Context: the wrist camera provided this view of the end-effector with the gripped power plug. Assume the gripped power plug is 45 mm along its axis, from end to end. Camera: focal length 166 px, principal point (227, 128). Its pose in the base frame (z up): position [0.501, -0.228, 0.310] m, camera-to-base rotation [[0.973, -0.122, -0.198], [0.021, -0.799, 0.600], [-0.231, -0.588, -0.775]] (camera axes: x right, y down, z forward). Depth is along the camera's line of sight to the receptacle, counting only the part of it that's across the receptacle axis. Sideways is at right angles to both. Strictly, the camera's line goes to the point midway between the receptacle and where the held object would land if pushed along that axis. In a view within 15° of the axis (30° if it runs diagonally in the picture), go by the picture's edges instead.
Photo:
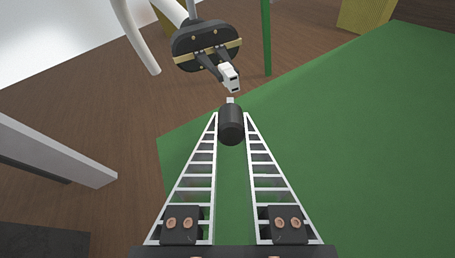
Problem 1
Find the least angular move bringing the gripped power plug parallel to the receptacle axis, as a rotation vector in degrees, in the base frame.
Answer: [1, 3, 18]
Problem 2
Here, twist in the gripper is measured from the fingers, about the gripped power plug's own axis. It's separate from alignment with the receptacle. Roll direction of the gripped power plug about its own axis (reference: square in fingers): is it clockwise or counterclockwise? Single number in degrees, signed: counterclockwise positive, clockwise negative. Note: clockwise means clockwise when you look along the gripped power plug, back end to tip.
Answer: 0.0
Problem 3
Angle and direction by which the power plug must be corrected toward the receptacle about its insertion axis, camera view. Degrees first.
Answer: 10.5° counterclockwise
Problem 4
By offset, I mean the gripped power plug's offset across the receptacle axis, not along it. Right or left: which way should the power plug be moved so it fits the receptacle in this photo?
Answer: right
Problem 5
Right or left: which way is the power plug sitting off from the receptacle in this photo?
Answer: left
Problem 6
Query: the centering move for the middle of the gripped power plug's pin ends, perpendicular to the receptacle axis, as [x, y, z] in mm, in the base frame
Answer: [13.2, 5.7, 3.1]
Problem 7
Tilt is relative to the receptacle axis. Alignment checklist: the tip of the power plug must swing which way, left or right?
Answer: left
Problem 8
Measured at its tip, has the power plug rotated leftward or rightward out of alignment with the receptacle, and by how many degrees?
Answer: Rightward, 16.4°
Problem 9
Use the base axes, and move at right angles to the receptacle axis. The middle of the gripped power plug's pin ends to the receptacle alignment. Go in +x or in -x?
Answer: +x
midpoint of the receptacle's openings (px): (234, 84)
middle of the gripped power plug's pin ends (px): (229, 103)
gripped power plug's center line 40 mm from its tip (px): (230, 132)
